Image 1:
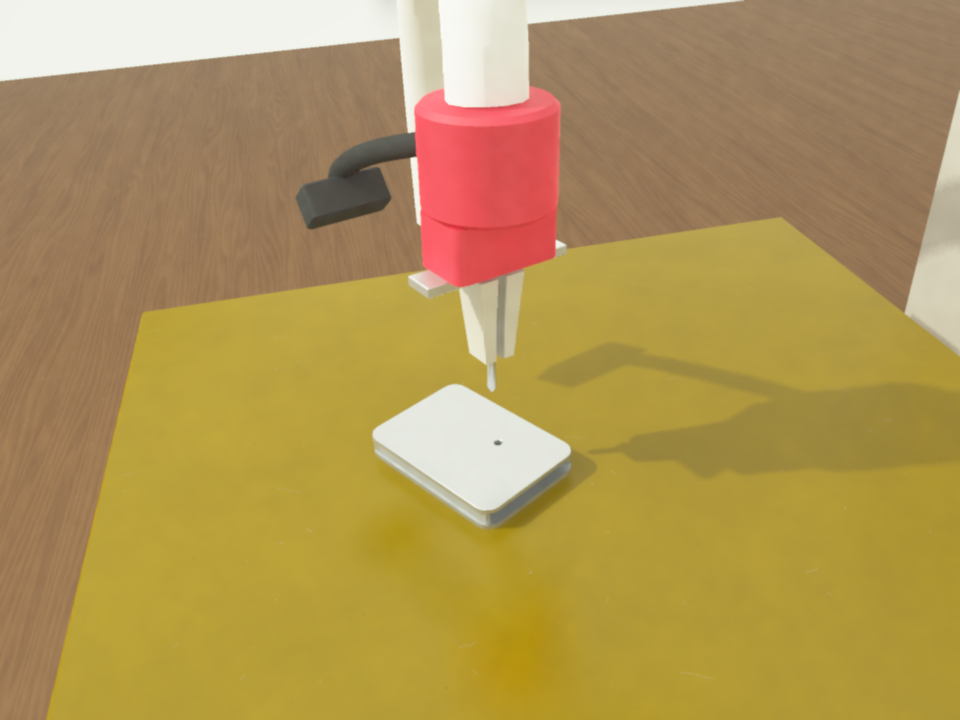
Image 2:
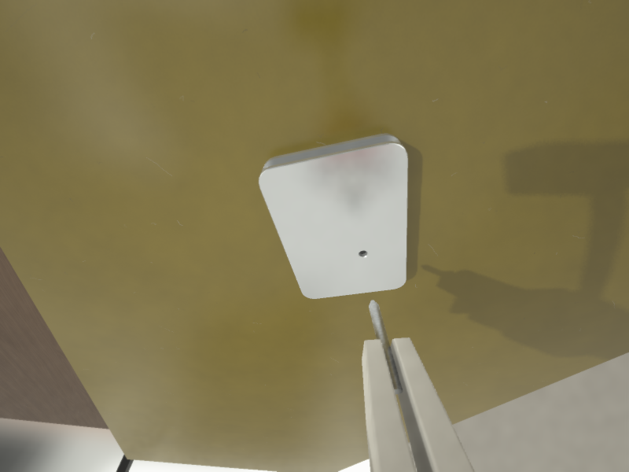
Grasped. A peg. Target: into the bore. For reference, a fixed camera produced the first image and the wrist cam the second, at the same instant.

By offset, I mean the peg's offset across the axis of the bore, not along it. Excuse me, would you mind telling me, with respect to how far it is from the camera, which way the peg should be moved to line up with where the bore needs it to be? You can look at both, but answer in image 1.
Nearer the camera
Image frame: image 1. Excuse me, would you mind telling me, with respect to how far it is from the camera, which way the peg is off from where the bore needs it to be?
Too far from the camera
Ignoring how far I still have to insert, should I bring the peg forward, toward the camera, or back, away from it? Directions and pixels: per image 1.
I should bring it forward.
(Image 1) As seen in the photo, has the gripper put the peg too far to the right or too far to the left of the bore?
It has put it too far to the left.
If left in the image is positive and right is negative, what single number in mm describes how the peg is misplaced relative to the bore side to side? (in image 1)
+2 mm
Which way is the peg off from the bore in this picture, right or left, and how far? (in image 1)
Left, 2 mm
